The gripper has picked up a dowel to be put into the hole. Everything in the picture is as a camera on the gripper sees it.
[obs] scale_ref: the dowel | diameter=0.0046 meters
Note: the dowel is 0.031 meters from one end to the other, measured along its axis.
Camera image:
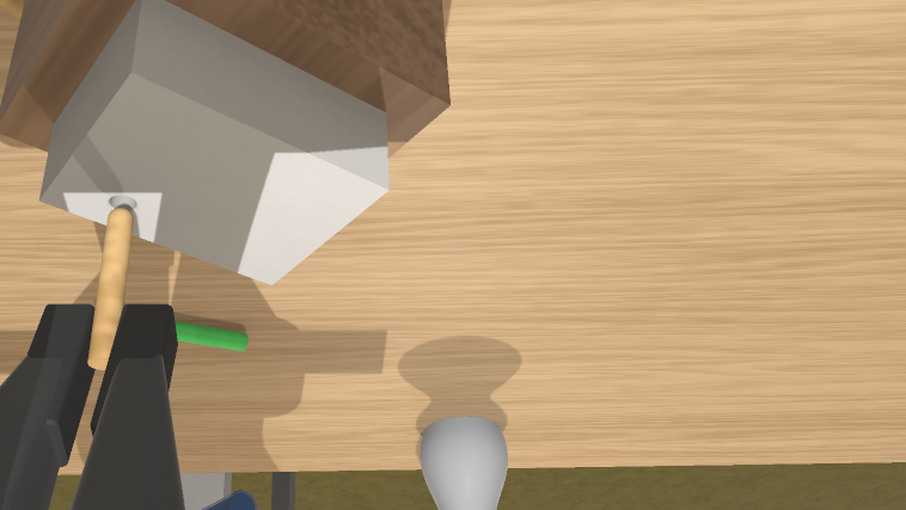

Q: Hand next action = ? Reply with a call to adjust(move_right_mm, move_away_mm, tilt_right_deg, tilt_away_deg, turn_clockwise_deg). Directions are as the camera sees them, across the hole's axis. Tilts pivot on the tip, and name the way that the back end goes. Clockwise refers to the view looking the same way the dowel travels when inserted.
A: adjust(0.0, 0.0, 0, 0, 0)
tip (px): (122, 210)
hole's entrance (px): (122, 204)
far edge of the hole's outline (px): (121, 212)
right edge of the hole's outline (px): (136, 206)
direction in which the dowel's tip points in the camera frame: [-0.01, -0.87, 0.49]
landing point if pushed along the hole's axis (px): (122, 204)
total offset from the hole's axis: 0 mm
